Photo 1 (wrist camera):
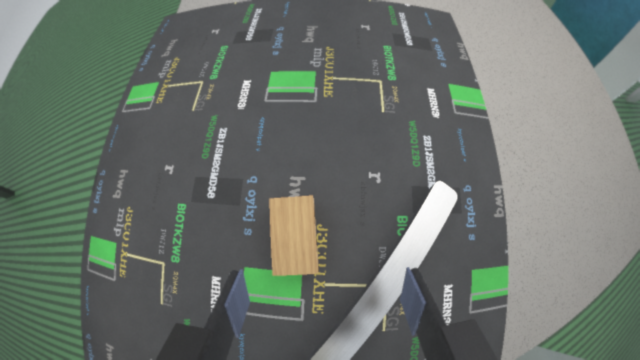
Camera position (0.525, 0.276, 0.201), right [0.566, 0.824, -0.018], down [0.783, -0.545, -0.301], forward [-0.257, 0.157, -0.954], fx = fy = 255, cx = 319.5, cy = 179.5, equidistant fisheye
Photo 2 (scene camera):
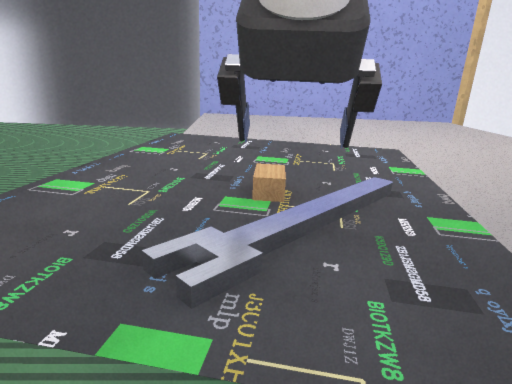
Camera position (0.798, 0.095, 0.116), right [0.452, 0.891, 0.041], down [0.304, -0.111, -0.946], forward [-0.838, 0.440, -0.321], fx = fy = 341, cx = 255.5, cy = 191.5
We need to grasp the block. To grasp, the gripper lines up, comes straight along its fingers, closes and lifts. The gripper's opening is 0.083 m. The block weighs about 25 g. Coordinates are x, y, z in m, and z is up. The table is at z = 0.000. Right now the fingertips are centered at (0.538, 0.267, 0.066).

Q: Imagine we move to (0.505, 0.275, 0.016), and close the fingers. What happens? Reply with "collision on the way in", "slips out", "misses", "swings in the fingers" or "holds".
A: holds
